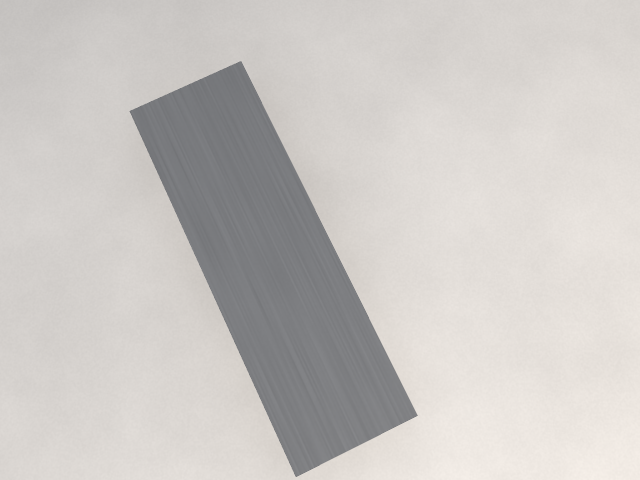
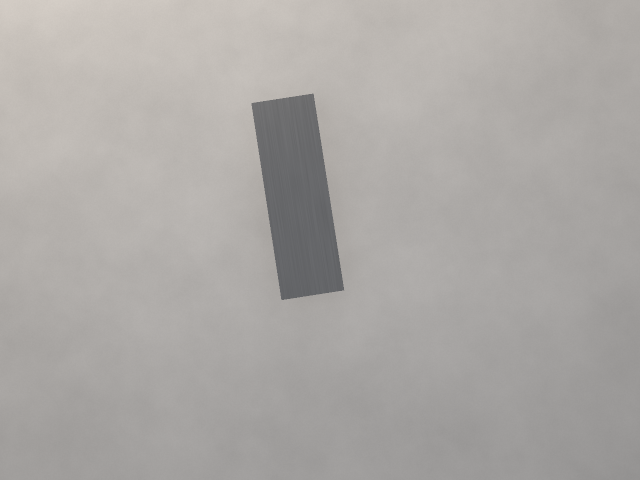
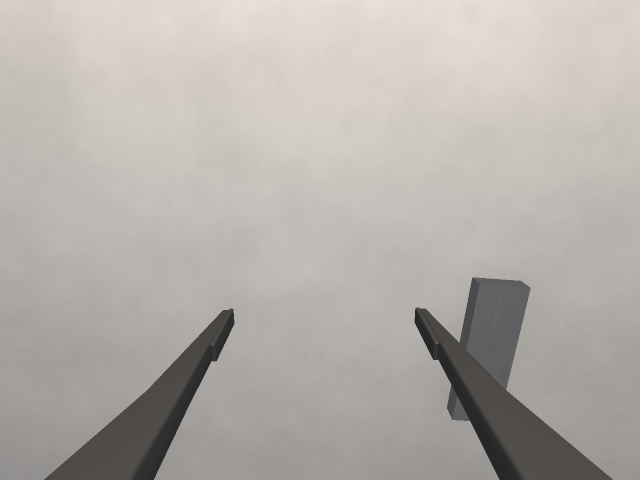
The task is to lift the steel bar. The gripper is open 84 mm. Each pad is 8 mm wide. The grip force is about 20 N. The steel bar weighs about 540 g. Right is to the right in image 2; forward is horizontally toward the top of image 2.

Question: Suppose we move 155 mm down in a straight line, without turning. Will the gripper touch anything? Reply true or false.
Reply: true
